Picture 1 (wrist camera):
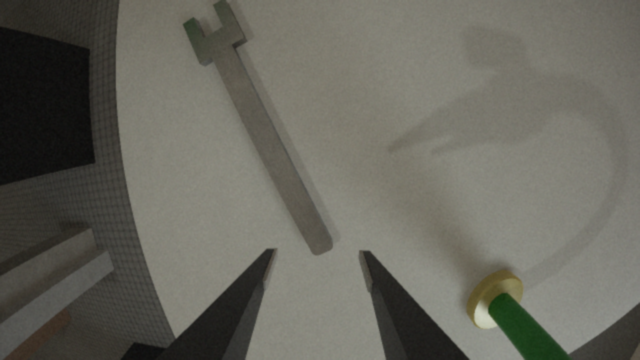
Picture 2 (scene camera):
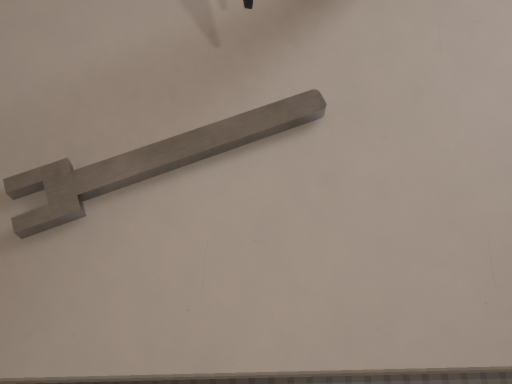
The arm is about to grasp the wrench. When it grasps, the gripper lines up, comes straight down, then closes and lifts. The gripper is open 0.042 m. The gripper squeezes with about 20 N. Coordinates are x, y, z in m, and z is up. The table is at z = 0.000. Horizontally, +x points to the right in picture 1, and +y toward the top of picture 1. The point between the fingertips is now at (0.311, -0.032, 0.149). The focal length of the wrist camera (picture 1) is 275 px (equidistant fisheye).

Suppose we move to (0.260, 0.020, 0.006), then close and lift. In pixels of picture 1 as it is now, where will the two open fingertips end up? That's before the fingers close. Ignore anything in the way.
(248, 141) and (289, 141)

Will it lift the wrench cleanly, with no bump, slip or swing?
No
